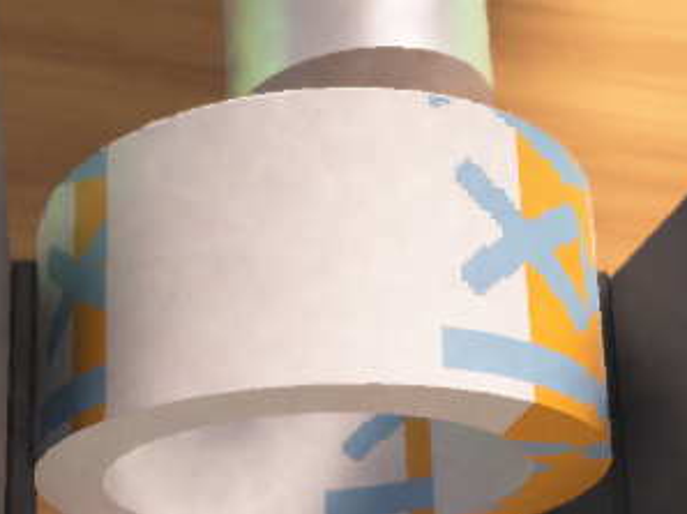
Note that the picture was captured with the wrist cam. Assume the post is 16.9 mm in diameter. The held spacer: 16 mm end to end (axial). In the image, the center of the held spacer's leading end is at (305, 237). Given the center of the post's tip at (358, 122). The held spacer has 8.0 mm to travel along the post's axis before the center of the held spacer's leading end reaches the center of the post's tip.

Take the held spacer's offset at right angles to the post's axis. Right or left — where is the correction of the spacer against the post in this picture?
Right
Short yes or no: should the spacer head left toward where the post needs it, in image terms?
No
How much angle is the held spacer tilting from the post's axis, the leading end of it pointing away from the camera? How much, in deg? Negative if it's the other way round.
1
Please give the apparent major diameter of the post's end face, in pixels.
267 px
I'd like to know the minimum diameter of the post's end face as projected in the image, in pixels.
134 px
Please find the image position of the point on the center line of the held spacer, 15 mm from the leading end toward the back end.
(311, 460)
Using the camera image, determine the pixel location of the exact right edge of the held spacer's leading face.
(586, 213)
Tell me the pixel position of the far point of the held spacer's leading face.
(315, 339)
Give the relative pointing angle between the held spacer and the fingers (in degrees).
90 degrees
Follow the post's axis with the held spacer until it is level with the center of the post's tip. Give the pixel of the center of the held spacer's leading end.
(299, 125)
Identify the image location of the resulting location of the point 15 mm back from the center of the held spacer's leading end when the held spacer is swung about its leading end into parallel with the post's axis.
(316, 461)
